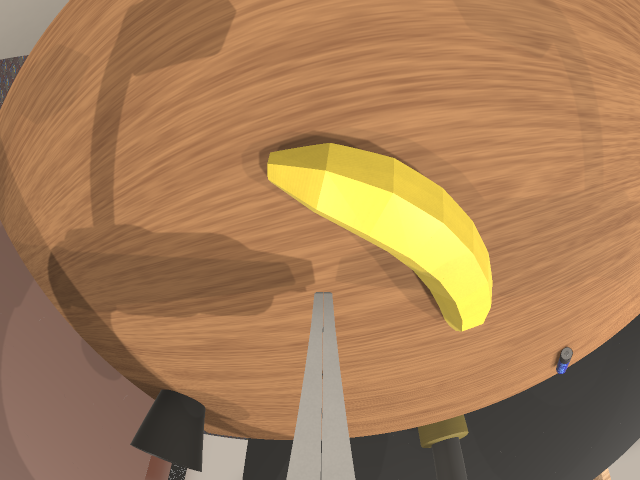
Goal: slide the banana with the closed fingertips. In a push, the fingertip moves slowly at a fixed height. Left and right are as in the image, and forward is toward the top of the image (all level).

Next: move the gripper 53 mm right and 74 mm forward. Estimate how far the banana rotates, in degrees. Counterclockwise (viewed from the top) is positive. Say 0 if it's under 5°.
-51
